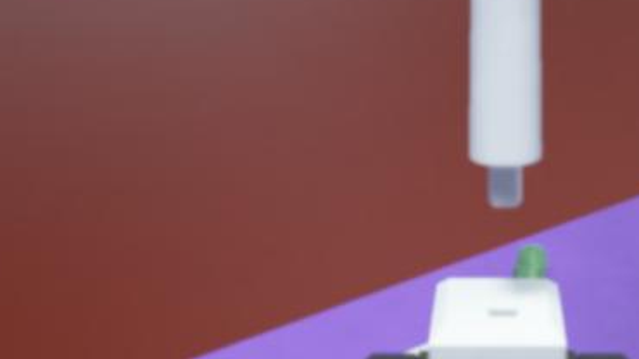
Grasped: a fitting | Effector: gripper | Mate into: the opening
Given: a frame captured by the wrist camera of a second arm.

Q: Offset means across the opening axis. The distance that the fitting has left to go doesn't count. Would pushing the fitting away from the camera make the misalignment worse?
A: No
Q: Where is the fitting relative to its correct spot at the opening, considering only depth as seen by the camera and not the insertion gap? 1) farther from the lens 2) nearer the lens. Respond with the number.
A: 2
